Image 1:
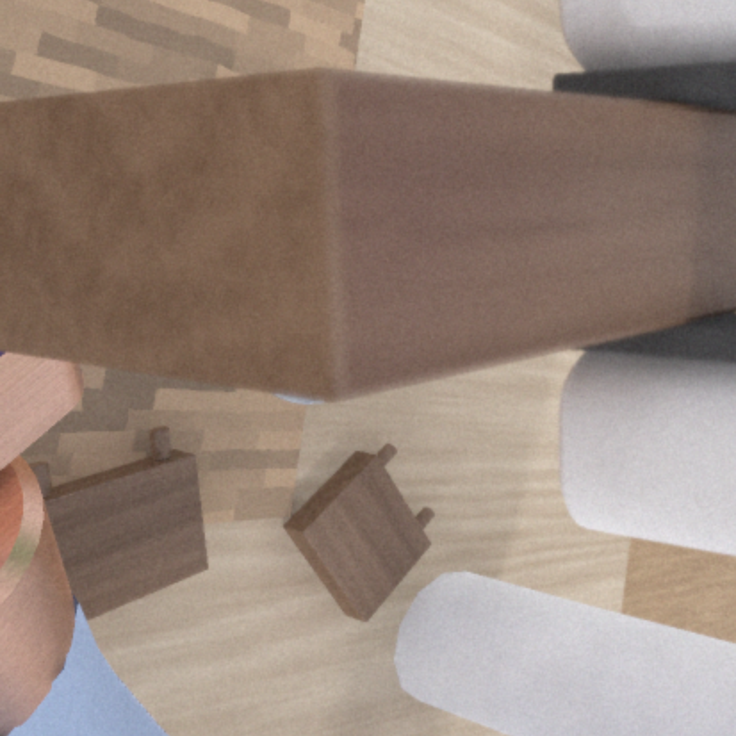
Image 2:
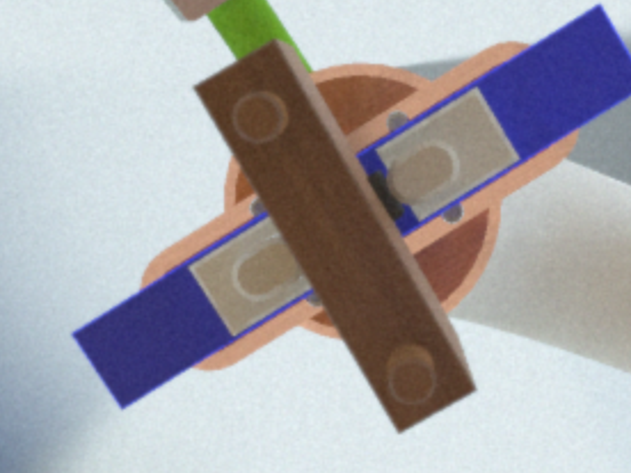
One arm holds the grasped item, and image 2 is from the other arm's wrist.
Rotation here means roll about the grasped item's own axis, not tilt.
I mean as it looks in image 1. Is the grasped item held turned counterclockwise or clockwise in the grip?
Counterclockwise

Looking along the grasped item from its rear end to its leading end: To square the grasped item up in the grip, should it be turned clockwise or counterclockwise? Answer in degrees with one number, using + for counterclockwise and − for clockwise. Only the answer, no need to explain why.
-2.1

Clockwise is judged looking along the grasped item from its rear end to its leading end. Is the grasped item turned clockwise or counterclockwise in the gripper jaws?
Counterclockwise

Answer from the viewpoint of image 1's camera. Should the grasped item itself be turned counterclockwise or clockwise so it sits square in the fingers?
Clockwise
